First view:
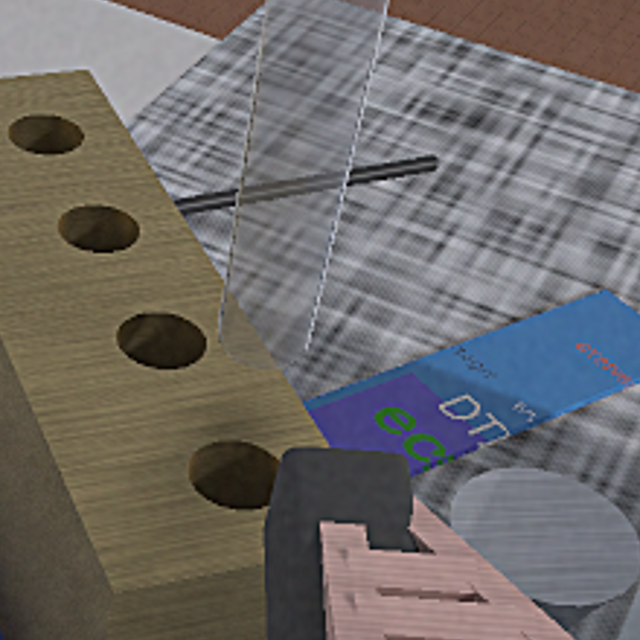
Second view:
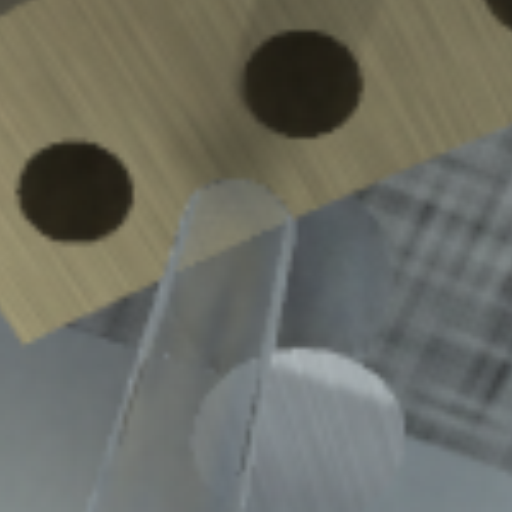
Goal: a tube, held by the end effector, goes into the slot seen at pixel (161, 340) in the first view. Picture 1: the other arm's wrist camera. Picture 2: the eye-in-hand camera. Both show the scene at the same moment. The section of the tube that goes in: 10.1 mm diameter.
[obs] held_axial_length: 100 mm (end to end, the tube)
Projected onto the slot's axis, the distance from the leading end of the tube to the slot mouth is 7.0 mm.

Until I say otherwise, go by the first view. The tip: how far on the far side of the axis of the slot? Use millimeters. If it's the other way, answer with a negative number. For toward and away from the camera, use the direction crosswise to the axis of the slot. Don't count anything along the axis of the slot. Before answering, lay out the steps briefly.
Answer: The first view: tip at [262, 339], slot at [161, 340]
The second view: tip at [238, 226], slot at [302, 84]
Let g be the gap along the axis, d the offset away from the first view's camera, and s the offset to the right in the first view
s ≈ 11.2 mm
In the first view it looks 1.7 mm out along the axis: 0.79 g + 0.61 d - 0.03 s = 1.7
In the second view it looks -8.0 mm across the axis (right is positive): 0.98 d - 0.21 s = -8.0
Solving: g = 7.0 mm, d = -5.8 mm
Final answer: -5.8
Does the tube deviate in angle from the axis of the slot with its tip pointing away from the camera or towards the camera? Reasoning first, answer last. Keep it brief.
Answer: If it were straight, the tube would be seen about 53° from end-on
It's seen about 45° from end-on
Its tail end leans 53 - 45 = 8° towards the camera, so its tip points away from the camera
Final answer: away
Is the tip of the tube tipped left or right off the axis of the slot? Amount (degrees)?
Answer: right, 2 degrees
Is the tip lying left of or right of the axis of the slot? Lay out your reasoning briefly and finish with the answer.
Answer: Tip at [262, 339], slot at [161, 340]
Gap along the axis ≈ 7.0 mm
Pushed straight in, it lands at [251, 388]
Its miss has a component of 96.9 px right
Scale that way ≈ 8.67 px/mm
Offset = 96.9 / 8.67 = 11.2 mm
Final answer: right
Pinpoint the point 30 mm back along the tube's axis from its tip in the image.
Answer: [306, 106]
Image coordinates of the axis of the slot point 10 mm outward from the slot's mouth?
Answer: [173, 269]
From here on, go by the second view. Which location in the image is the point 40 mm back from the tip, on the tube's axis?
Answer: [182, 447]
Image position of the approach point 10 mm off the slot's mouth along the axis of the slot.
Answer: [311, 126]
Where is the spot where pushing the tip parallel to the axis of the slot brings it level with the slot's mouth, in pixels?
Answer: [235, 194]
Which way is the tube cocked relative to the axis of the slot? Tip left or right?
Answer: right
